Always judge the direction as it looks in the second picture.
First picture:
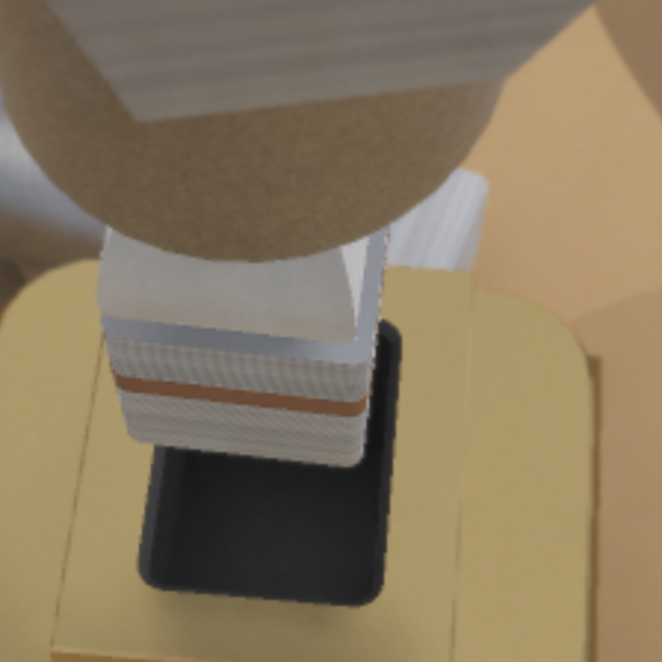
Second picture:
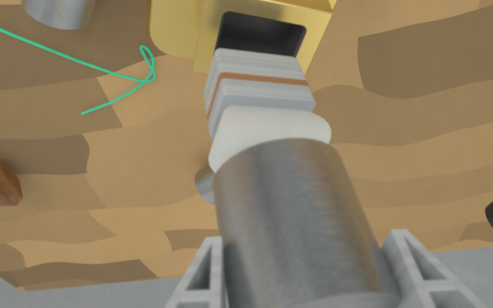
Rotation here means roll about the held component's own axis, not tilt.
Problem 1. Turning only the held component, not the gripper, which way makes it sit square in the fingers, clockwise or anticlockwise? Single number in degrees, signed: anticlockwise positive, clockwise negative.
16
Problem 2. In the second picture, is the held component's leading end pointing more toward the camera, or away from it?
Away
